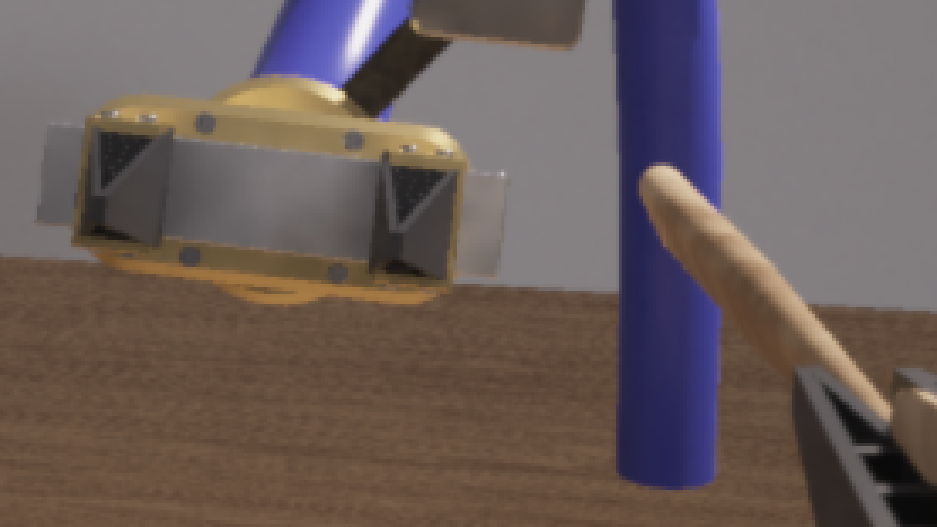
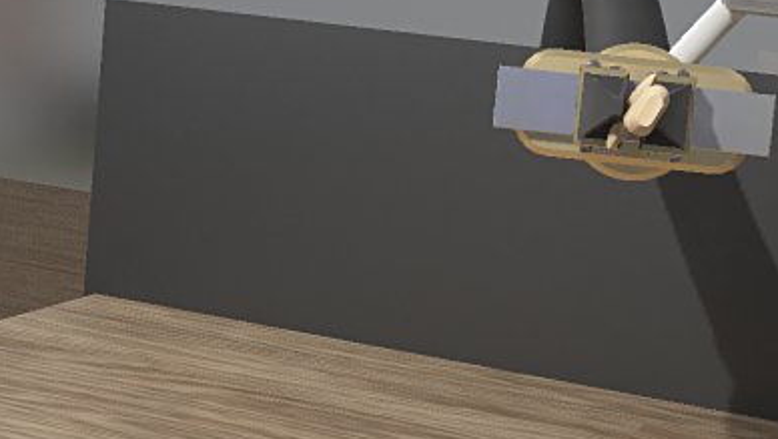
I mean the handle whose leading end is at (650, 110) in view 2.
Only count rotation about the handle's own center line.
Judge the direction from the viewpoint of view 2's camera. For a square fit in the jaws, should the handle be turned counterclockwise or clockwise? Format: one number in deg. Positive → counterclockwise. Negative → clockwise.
26
